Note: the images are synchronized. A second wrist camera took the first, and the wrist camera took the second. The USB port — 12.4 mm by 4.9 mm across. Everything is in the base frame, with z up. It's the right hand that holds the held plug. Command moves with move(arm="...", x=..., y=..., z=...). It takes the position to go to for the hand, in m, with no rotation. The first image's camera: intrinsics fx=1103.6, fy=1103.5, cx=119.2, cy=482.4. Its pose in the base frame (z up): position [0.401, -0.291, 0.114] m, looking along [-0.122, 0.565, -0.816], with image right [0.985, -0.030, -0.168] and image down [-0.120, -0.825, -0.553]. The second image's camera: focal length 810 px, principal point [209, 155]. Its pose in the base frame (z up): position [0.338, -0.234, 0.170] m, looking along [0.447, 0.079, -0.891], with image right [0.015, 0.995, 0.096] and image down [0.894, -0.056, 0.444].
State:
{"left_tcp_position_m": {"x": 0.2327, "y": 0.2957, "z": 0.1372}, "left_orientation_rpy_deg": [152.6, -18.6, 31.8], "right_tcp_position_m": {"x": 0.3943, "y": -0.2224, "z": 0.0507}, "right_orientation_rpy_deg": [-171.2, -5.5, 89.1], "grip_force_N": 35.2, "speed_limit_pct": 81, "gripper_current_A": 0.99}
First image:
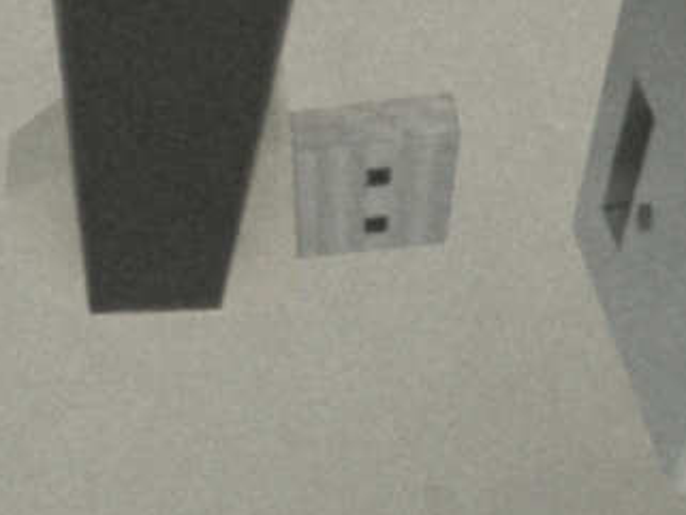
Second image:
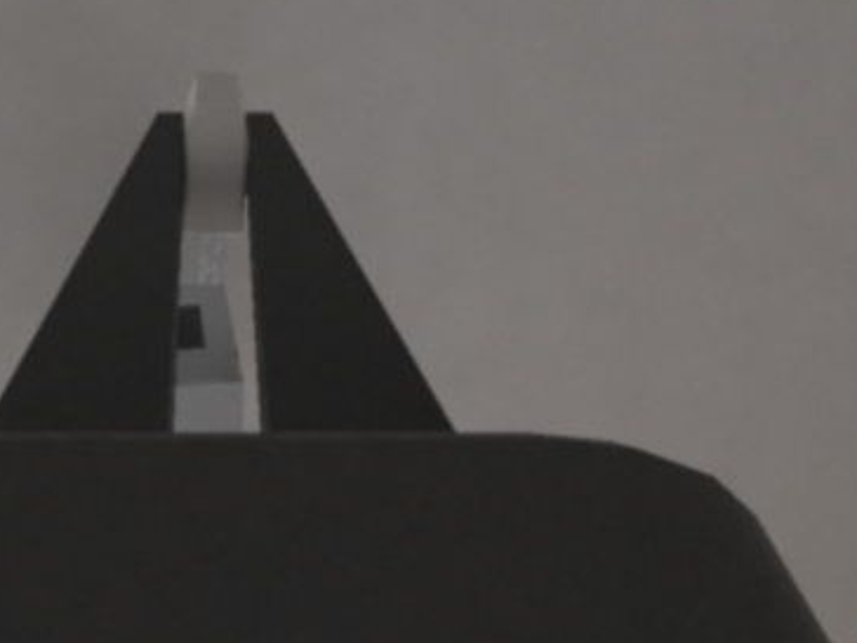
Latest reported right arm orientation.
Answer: [-171.2, -5.5, 89.1]
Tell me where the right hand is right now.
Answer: {"x": 0.3943, "y": -0.2224, "z": 0.0507}
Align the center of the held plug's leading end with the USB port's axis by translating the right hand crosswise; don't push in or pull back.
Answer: move(arm="right", x=0.3943, y=-0.2264, z=0.0521)
